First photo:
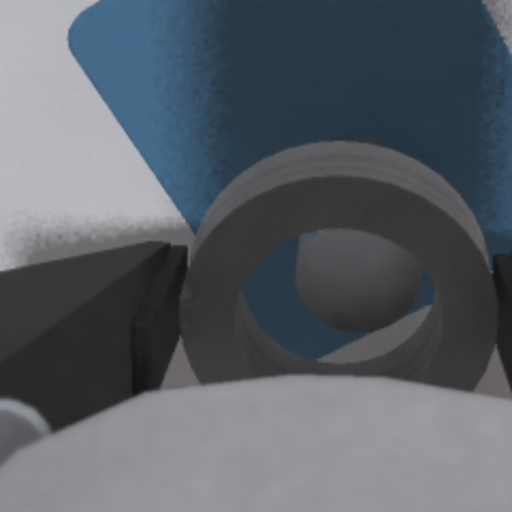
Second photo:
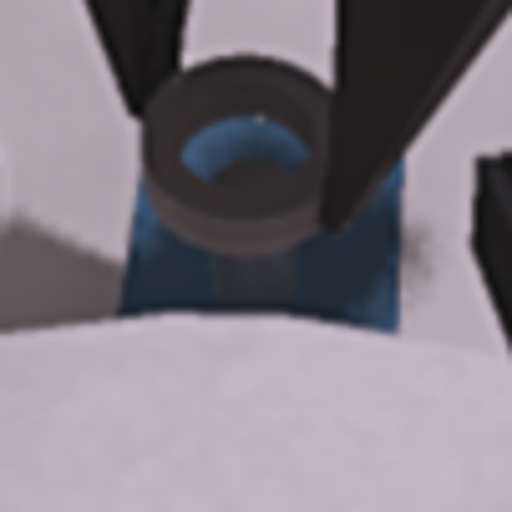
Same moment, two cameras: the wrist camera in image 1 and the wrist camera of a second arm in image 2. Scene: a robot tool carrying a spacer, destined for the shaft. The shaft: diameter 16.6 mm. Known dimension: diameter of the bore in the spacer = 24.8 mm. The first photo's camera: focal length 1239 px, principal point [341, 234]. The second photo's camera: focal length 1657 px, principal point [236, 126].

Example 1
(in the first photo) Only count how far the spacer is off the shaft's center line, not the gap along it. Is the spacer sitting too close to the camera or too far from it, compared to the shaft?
Too close
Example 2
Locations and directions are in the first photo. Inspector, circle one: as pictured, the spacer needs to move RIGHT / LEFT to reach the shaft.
Right
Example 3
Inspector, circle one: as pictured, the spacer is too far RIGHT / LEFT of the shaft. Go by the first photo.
Left
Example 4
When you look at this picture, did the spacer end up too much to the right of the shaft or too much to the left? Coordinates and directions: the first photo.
left
